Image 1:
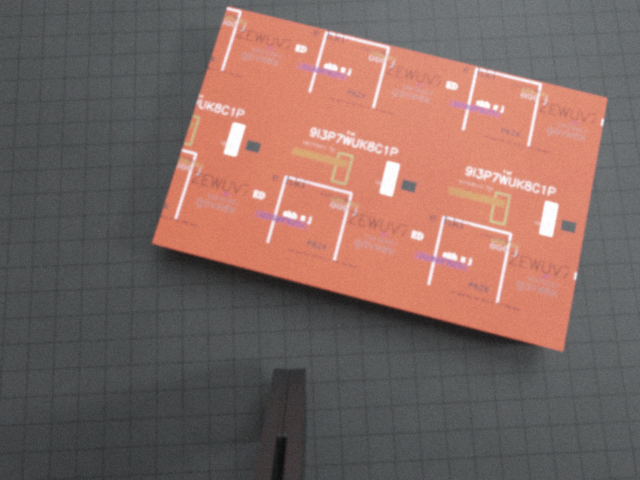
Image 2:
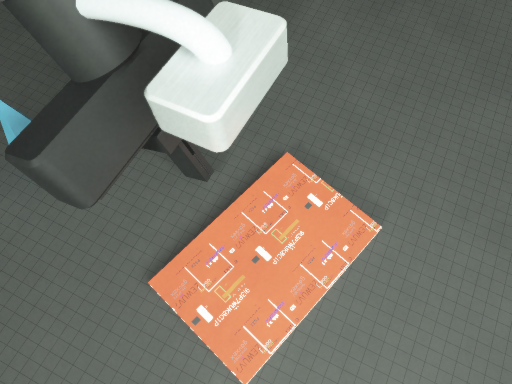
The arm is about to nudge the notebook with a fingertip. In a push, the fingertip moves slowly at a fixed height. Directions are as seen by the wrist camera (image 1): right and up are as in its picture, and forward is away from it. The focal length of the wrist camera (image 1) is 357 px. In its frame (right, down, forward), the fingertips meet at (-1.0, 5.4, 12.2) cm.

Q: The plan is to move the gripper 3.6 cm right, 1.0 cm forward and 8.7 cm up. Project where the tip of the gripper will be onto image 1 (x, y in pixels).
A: (389, 151)

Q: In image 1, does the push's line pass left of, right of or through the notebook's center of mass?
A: Through it

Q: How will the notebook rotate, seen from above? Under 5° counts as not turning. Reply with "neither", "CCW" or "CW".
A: neither
